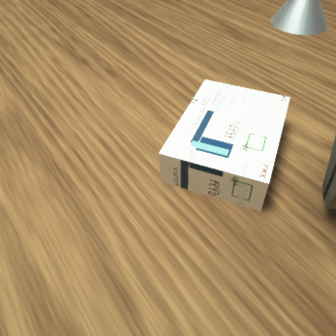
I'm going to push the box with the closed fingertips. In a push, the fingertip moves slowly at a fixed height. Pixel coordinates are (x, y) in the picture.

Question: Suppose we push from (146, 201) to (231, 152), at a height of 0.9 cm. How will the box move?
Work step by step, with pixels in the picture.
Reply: In the picture, it goes mostly right.
The center of mass is at (229, 136).
The push's line passes below the center of mass.
Pushing right, below the center of mass, turns it counterclockwise.
Answer: It slides, and turns counterclockwise by about 10° (seen from above).
